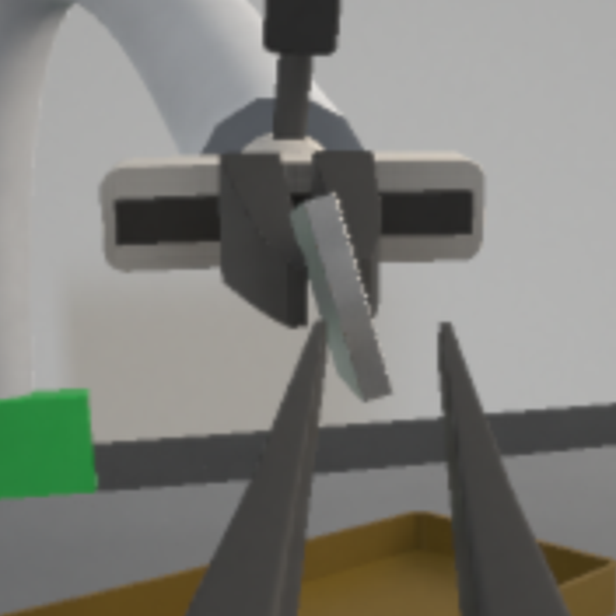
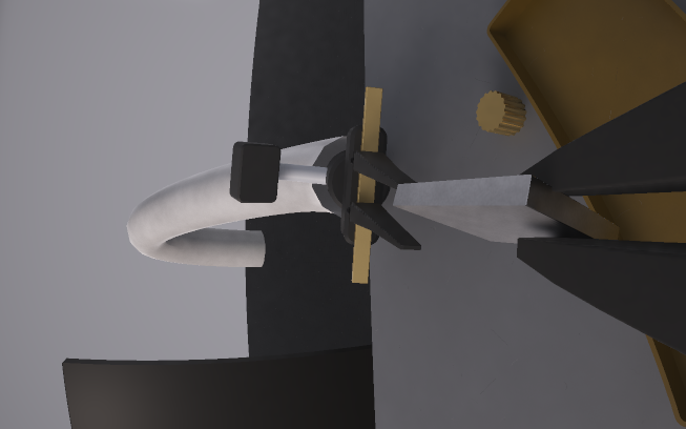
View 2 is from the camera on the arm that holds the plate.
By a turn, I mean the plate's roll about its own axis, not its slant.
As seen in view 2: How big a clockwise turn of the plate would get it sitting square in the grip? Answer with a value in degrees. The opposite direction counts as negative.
-15

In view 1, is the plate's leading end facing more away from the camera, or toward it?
Toward
